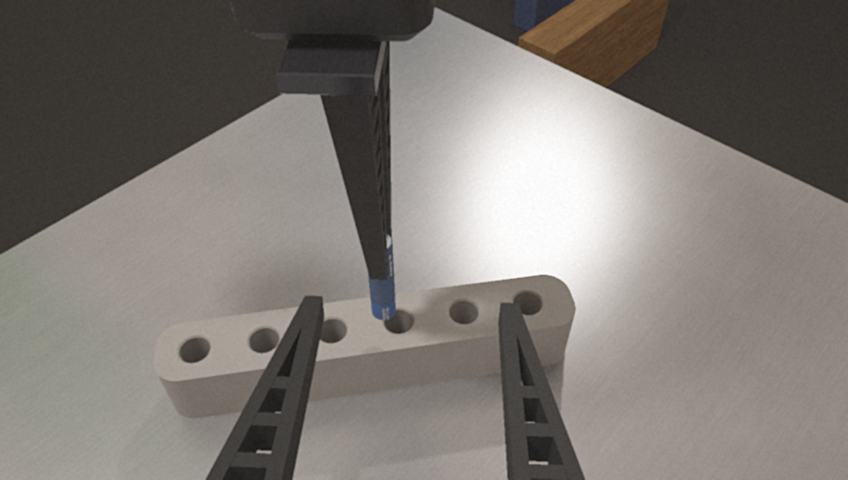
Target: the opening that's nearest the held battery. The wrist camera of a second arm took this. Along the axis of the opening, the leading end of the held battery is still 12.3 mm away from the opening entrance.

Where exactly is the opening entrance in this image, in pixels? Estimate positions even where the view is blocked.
(398, 320)

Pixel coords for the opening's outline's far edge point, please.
(397, 308)

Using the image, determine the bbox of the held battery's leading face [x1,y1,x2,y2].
[371, 301, 395, 320]

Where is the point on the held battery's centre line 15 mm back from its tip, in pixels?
(382, 288)

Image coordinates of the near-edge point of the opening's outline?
(399, 332)

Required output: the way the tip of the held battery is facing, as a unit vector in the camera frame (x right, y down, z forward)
[0.00, 0.67, 0.74]

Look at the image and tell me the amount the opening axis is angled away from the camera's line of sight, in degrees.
36

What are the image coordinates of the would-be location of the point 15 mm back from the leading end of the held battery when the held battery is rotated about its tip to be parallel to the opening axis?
(382, 288)

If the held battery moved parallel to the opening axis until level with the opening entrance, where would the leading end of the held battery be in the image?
(385, 327)

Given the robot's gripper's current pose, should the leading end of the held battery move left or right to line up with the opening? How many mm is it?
6 mm right

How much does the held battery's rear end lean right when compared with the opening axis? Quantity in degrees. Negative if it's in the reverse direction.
0

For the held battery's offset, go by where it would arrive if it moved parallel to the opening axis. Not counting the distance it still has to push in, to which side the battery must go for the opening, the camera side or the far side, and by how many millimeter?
To the far side, 3 mm.

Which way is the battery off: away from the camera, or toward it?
toward
